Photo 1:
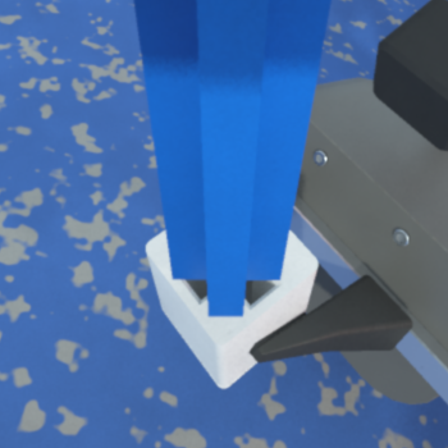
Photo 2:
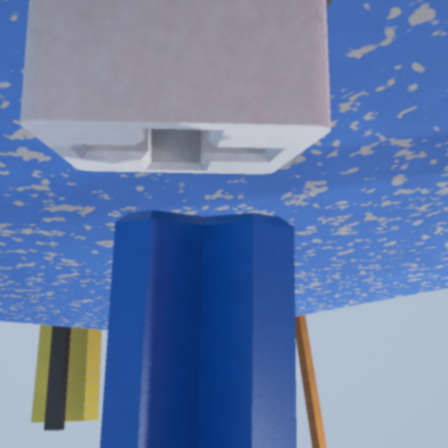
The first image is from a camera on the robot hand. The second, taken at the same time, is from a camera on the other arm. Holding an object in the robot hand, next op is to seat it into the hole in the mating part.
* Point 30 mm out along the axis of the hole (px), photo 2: [171, 412]
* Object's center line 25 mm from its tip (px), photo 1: [228, 208]
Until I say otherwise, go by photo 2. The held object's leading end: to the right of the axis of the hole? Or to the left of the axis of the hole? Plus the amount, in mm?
3.8 mm right
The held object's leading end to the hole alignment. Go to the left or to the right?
Left
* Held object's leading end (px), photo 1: [226, 266]
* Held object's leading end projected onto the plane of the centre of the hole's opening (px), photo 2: [205, 160]
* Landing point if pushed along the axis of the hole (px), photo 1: [227, 279]
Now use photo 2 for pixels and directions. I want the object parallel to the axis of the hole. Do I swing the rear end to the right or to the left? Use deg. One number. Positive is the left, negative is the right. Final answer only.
-1
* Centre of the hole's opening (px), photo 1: [231, 255]
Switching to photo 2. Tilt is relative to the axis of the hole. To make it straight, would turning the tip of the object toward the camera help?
Yes
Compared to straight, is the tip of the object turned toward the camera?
No
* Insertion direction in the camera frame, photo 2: [0.01, -0.99, 0.16]
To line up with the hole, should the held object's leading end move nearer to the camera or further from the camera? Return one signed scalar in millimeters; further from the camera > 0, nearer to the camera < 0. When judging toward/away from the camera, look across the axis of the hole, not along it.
-4.5
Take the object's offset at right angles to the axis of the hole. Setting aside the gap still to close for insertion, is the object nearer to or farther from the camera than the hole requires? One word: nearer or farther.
farther
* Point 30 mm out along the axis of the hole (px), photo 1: [230, 193]
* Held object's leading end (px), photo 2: [205, 219]
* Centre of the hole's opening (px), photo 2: [176, 154]
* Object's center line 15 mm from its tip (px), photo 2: [201, 339]
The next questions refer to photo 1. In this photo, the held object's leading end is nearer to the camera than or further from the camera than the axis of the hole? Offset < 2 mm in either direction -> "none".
Nearer
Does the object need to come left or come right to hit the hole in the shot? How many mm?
Right, 1.1 mm
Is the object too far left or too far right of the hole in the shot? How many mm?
Left, 1.1 mm
